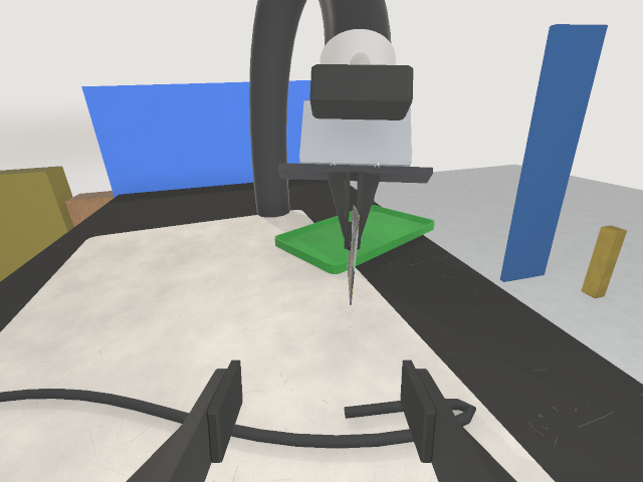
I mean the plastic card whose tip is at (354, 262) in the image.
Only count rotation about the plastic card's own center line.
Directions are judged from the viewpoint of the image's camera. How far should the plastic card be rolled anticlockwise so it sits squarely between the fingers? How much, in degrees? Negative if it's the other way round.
2
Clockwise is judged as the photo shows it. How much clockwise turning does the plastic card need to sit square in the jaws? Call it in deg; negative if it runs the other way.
-2
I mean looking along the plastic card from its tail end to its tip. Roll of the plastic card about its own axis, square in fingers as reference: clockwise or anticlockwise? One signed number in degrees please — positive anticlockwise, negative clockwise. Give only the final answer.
2
